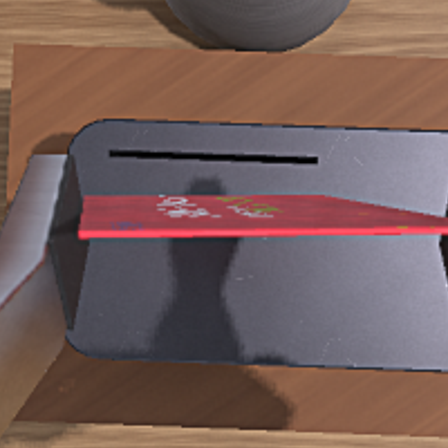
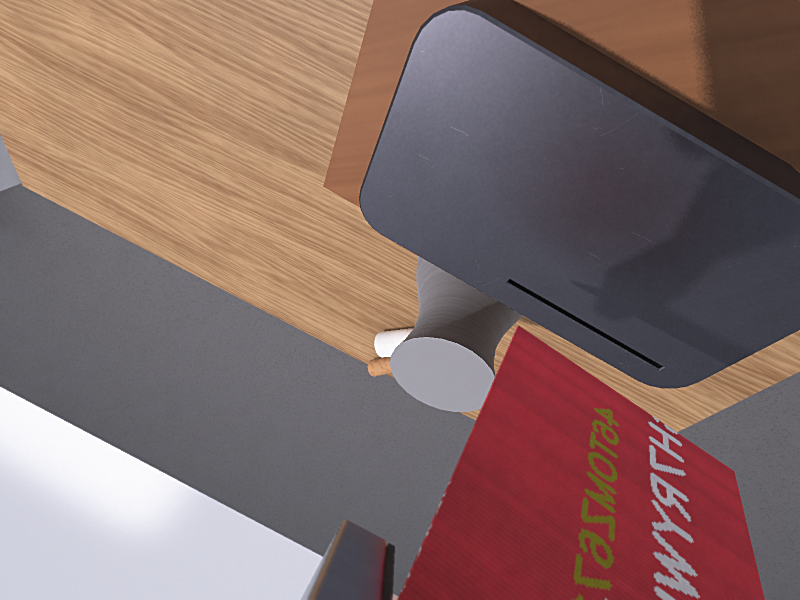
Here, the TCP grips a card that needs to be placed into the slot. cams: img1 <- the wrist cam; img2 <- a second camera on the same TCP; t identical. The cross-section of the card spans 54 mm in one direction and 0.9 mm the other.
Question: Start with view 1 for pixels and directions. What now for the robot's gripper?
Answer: Swing the card's rear end 10 deg to the left and 4 deg toward the top of the picture, pivoting on its tip. Turn it 2 deg clockwise, as seen from its rear end. Shift the card 11.4 mm toward the top of the picture. Then guide it straight in.
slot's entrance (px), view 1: (213, 157)
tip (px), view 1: (207, 197)
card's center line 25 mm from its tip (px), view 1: (223, 204)
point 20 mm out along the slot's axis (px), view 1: (209, 151)
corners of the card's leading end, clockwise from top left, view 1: (90, 195), (318, 195), (317, 199), (90, 199)
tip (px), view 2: (620, 395)
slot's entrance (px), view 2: (585, 325)
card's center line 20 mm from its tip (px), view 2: (617, 468)
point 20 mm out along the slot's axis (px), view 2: (586, 374)
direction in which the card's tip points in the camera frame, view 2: [0.45, -0.47, 0.76]
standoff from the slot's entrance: 33.5 mm
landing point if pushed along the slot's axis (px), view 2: (611, 302)
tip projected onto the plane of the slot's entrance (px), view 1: (212, 200)
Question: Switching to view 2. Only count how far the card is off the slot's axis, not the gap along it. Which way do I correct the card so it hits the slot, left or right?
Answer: left
